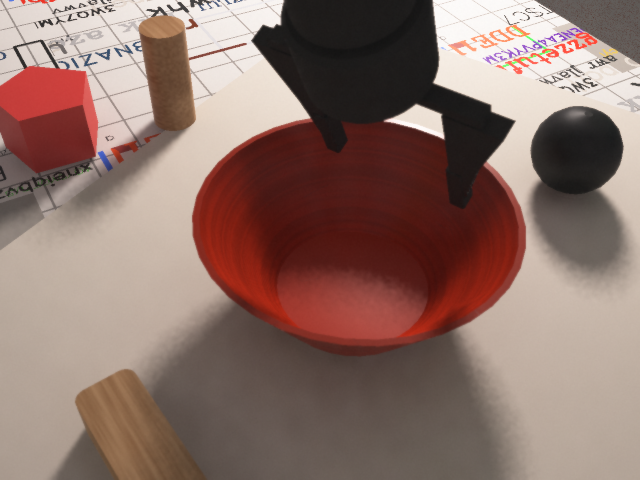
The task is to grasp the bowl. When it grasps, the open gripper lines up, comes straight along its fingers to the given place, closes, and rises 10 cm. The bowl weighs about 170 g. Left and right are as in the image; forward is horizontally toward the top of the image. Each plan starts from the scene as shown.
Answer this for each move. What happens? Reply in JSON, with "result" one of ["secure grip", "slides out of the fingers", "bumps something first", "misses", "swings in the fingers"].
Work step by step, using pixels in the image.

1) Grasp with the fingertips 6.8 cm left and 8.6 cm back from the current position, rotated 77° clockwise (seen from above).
Open fingertips: (215, 353) and (283, 245)
Their height above the table: 6.6 cm
Way in: clear.
Between the pads: nothing. They close 0.7 cm short of it.
Answer: {"result": "misses"}

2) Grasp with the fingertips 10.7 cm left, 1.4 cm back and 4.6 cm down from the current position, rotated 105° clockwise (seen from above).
Open fingertips: (140, 276) and (242, 223)
Their height above the table: 1.9 cm
Way in: a finger hits the bowl at (235, 150).
Answer: {"result": "bumps something first"}
